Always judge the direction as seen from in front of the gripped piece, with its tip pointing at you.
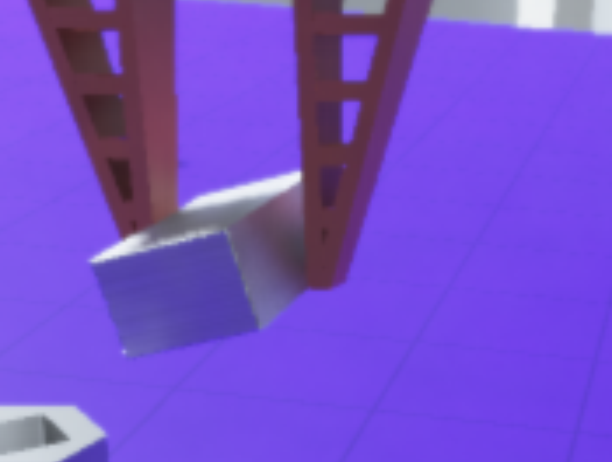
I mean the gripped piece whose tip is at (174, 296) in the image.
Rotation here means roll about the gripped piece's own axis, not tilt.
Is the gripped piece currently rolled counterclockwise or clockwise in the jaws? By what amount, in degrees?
counterclockwise, 15 deg

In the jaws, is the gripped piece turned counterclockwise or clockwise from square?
counterclockwise
